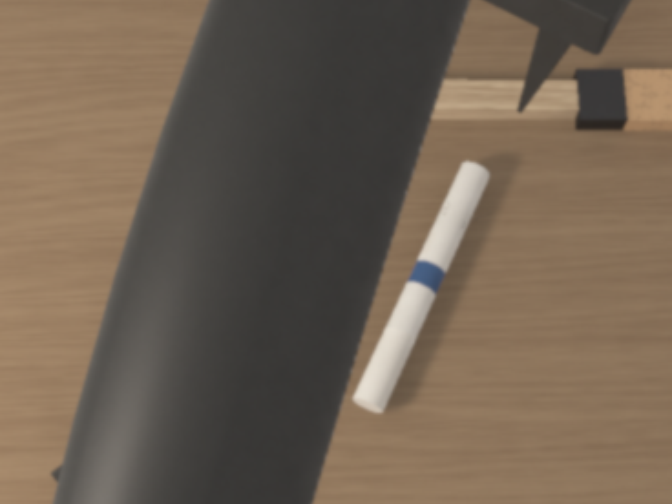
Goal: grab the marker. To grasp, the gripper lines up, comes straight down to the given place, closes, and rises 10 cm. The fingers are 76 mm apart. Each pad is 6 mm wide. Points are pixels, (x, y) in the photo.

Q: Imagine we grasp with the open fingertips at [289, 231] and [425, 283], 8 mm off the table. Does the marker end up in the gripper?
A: No.
